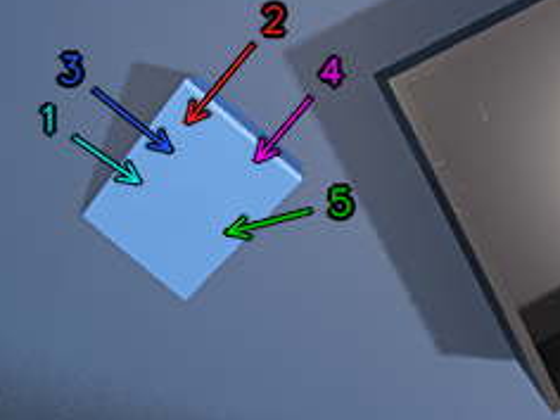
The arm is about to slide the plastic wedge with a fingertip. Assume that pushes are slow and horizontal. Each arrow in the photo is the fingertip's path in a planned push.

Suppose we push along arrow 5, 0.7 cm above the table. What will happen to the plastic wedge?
It slides, and turns clockwise by about 20° (seen from above).
